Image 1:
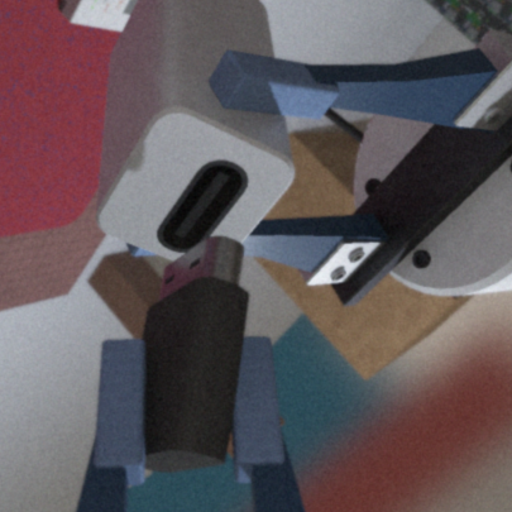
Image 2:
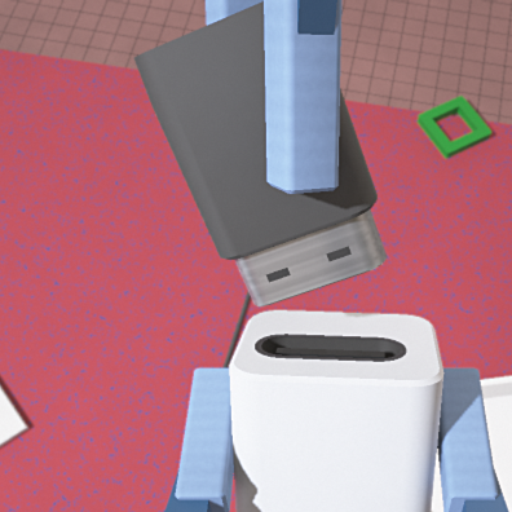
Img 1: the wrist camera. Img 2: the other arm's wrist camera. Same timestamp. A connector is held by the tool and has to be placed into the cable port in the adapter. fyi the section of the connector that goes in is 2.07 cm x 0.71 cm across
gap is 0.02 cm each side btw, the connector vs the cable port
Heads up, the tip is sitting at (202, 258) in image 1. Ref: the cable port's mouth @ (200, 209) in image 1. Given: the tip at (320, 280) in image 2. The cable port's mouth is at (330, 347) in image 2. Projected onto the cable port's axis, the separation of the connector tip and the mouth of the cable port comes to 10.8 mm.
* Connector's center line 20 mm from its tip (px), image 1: (185, 366)
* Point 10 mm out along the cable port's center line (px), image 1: (202, 247)
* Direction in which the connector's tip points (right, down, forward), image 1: [0.15, -0.94, 0.32]
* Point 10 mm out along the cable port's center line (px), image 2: (331, 284)
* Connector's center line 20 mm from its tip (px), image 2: (266, 147)
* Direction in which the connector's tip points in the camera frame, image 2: [0.35, 0.85, 0.40]
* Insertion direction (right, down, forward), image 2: [-0.02, 0.91, 0.42]
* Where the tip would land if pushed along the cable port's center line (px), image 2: (319, 349)
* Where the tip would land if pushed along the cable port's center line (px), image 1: (201, 217)
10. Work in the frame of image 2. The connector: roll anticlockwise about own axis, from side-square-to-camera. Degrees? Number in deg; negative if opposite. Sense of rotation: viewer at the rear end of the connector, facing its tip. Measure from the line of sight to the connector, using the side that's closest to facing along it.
-11
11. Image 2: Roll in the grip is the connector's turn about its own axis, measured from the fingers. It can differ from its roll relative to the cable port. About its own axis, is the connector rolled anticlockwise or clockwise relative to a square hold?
Clockwise
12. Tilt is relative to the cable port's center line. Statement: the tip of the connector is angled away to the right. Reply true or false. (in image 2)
true
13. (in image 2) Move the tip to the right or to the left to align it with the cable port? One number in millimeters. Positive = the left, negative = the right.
-1.7
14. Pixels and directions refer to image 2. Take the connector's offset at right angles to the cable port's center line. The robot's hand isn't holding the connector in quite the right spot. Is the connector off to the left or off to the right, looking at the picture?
It's off to the left.
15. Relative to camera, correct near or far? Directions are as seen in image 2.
Far
